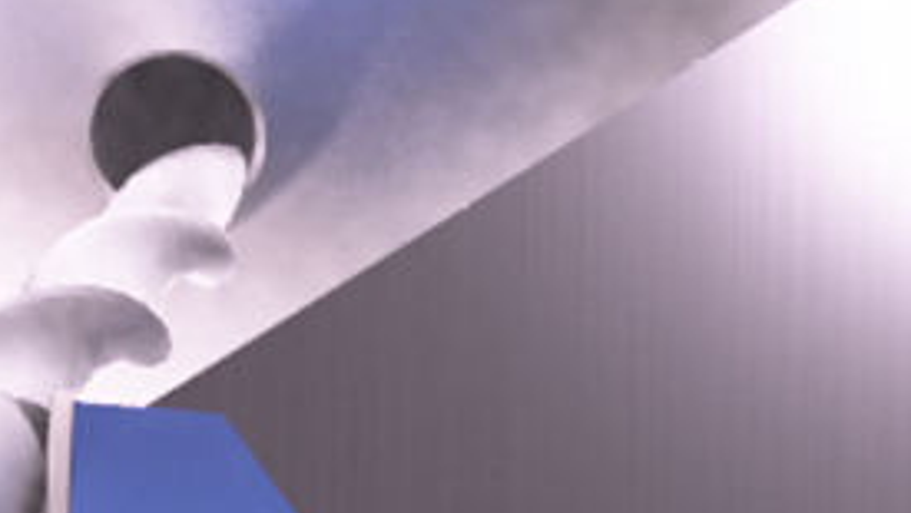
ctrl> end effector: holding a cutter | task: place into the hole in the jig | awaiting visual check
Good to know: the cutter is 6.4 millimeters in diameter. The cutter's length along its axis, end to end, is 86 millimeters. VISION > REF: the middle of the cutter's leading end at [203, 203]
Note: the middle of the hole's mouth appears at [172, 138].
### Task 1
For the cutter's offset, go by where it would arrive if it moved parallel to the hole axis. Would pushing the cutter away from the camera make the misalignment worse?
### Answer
Yes
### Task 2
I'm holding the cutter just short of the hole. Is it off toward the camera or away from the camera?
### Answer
It's off away from the camera.
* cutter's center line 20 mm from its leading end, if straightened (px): [194, 365]
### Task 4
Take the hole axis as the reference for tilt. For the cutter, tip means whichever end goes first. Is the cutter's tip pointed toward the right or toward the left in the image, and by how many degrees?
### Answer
Toward the right, 9°
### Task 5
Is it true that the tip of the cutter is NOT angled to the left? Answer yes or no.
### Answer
yes
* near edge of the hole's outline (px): [178, 57]
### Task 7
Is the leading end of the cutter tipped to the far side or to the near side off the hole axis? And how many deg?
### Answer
8 degrees to the far side
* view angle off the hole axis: 18 degrees
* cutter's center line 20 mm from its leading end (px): [121, 290]
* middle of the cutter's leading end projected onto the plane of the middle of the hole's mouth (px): [203, 200]
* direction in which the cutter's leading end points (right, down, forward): [0.22, -0.05, 0.97]
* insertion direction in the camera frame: [0.07, -0.20, 0.98]
